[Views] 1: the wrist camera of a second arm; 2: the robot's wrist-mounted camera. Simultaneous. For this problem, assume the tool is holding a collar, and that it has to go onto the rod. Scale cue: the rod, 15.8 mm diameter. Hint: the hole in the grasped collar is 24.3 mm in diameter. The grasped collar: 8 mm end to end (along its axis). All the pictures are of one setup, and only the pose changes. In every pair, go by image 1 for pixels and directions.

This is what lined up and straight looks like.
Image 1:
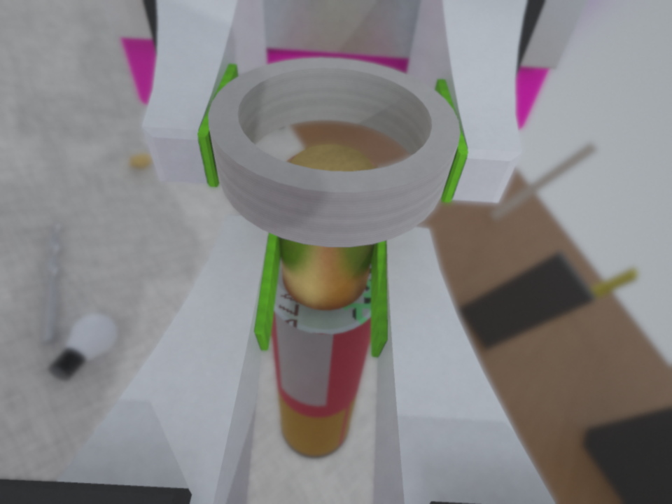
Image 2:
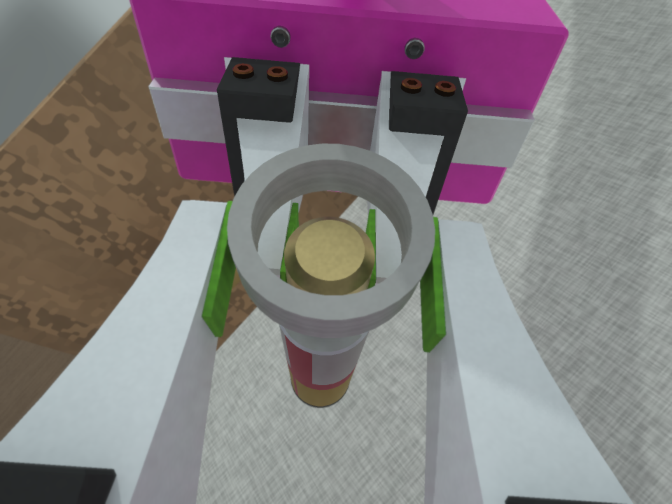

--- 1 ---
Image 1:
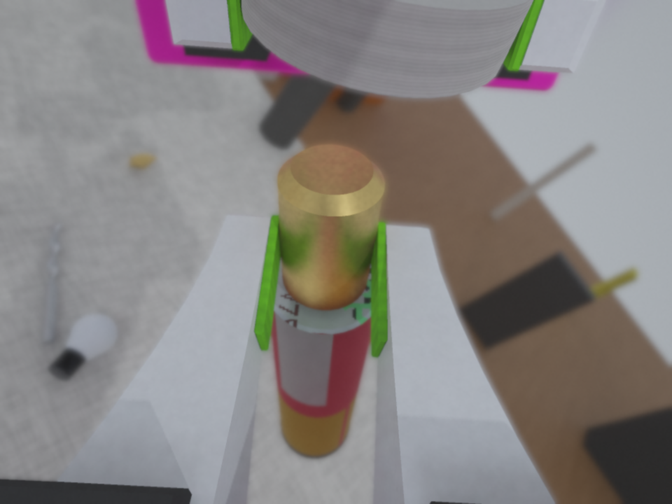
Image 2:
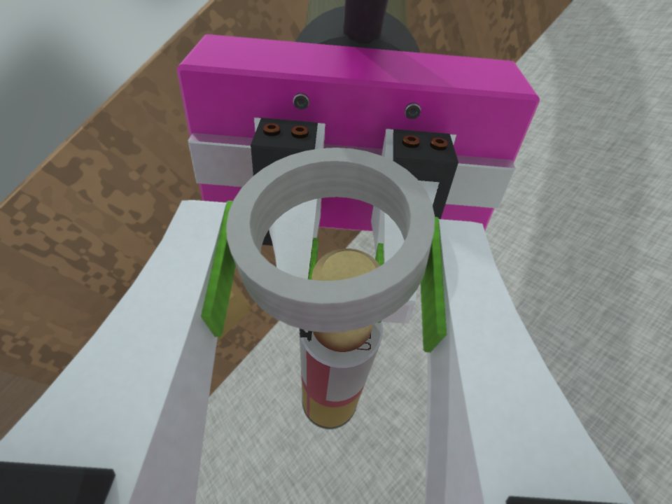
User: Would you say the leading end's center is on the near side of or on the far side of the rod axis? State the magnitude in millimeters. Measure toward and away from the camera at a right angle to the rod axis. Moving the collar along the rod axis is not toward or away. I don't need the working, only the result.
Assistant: far side, 5.8 mm

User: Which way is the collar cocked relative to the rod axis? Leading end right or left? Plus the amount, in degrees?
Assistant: left, 6°
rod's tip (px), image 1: (332, 167)
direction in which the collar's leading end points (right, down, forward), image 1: [-0.16, 0.61, 0.77]

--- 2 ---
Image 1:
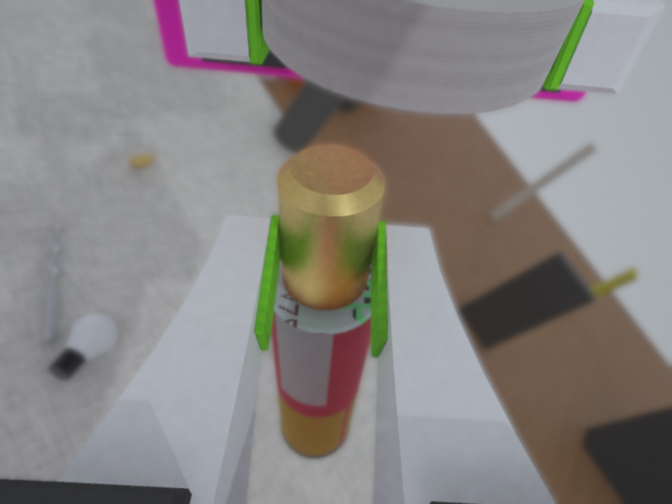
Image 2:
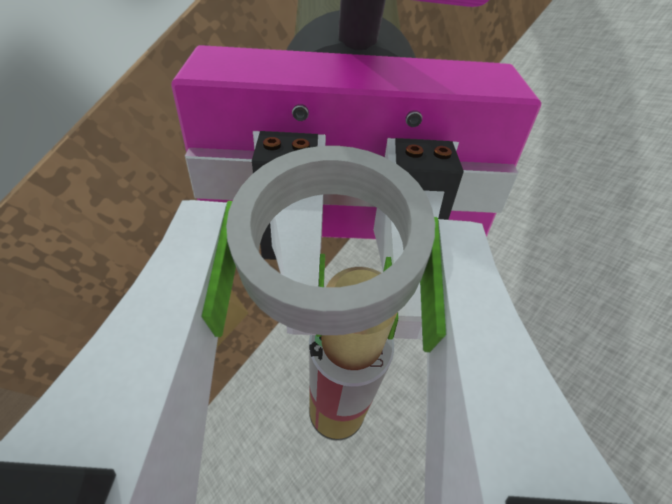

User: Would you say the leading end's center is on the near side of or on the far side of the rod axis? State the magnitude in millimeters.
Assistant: far side, 1.4 mm

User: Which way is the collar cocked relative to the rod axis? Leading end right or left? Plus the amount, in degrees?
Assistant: left, 3°
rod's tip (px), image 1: (332, 167)
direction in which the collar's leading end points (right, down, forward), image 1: [-0.11, 0.66, 0.74]

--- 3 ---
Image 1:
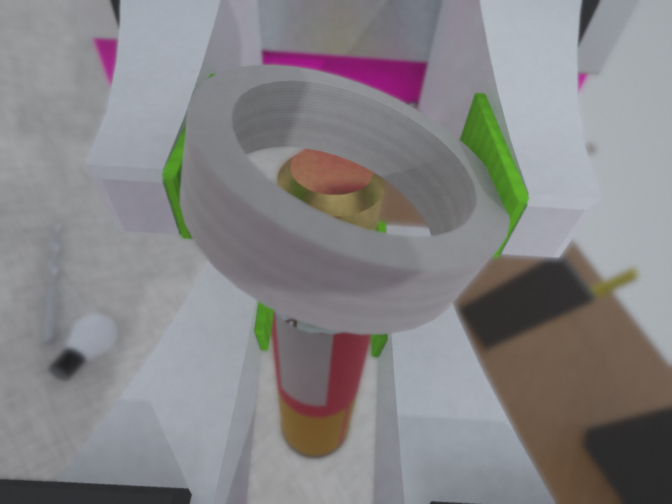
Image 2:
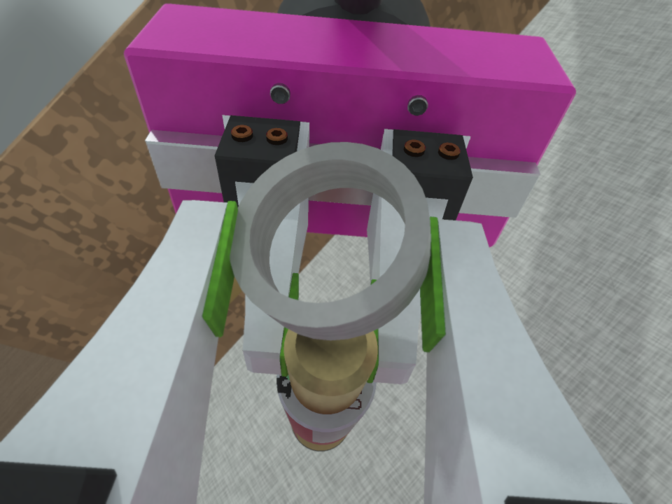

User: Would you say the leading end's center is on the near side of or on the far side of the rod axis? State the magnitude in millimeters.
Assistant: near side, 14.9 mm

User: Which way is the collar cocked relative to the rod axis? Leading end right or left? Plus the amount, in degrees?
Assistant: left, 15°
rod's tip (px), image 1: (332, 167)
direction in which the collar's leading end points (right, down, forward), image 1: [-0.33, 0.68, 0.65]

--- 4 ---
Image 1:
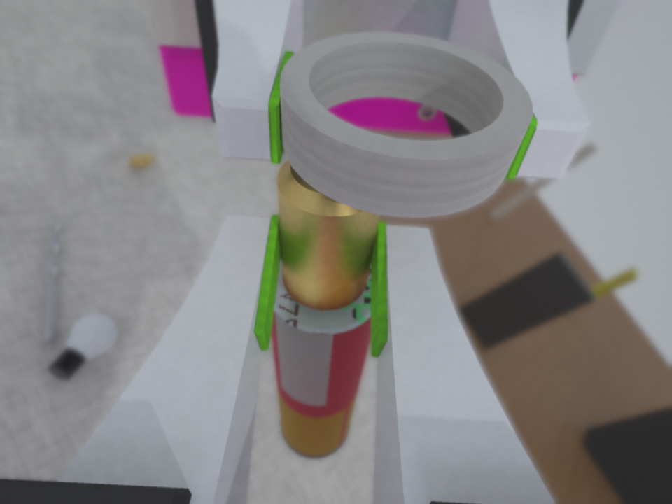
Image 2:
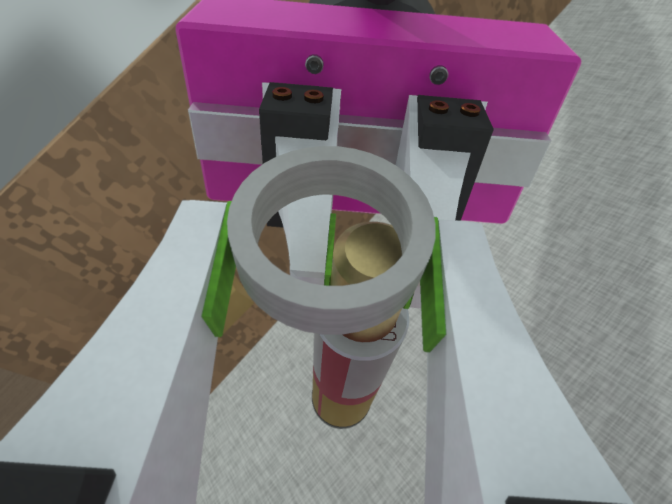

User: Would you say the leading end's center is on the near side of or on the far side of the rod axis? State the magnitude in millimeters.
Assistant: far side, 3.5 mm

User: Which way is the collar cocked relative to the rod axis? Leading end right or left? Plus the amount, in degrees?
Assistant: 0°
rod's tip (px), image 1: (332, 167)
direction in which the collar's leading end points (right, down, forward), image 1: [-0.06, 0.65, 0.76]
